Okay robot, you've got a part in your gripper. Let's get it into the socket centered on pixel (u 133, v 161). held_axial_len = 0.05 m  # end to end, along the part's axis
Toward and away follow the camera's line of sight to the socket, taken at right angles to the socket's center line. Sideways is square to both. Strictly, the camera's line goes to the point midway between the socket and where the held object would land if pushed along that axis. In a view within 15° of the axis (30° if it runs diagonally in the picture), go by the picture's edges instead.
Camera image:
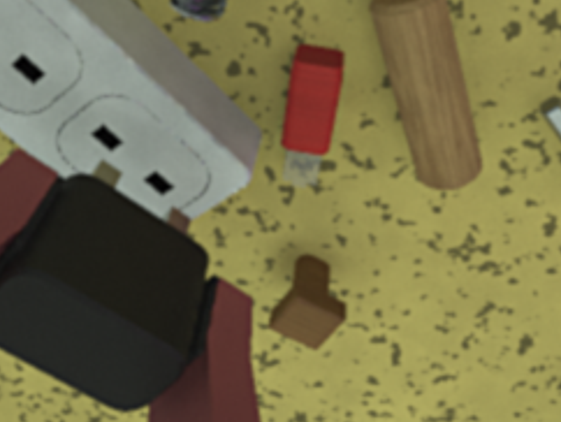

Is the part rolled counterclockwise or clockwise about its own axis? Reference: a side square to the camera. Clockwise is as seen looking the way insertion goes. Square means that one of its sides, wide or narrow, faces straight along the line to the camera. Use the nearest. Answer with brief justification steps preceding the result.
Across its tip, its midline runs from (98, 162) to (187, 221)
Square to the camera, that would run from (92, 173) to (194, 211)
So it's rolled about 16° clockwise
Answer: clockwise
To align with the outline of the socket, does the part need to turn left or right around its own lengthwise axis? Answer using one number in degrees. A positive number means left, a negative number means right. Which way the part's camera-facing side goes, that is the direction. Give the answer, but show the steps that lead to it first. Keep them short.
Across its tip, its midline runs from (98, 162) to (187, 221)
Matched to the socket, that would run from (103, 157) to (182, 226)
So it's rolled about 9° left
Answer: -9
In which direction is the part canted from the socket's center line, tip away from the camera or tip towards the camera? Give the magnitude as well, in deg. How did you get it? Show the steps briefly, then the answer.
If it were straight, the part would be seen about 44° from end-on
It's seen about 39° from end-on
Its tail end leans 44 - 39 = 5° towards the camera, so its tip points away from the camera
Answer: away, 5°
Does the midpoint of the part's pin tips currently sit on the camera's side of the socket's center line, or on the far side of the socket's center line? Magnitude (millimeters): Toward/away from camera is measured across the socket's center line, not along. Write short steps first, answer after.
Tip at (144, 193), socket at (133, 161)
Gap along the axis ≈ 29.0 mm
Pushed straight in, it lands at (174, 130)
Its miss has a component of 45.2 px towards the camera
Scale that way ≈ 2.52 px/mm
Offset = 45.2 / 2.52 = 17.9 mm
Answer: camera's side, 17.9 mm
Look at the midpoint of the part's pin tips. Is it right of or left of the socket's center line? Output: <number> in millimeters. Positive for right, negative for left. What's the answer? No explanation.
+6.7
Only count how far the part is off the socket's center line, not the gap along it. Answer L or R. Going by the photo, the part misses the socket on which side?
R
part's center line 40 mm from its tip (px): (94, 309)
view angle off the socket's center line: 42°
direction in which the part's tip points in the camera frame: [0.02, -0.44, 0.90]
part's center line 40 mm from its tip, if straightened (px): (84, 318)
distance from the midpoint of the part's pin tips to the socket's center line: 19.1 mm
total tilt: 6°
